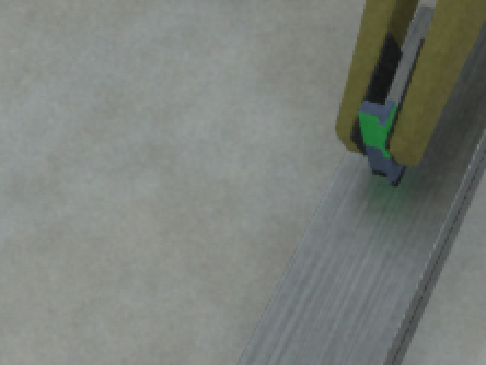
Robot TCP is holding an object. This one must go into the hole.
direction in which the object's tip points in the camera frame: [0.10, 0.60, 0.79]
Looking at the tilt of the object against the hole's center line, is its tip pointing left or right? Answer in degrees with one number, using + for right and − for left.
0
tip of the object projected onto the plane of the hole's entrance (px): (387, 170)
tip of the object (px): (387, 167)
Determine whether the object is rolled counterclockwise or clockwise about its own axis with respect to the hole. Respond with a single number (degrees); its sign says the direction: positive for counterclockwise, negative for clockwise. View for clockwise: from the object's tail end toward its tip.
0
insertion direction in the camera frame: [0.09, 0.60, 0.79]
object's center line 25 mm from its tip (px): (376, 112)
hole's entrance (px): (388, 171)
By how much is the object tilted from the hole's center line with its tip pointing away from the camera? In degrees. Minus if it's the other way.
0
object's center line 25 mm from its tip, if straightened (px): (376, 113)
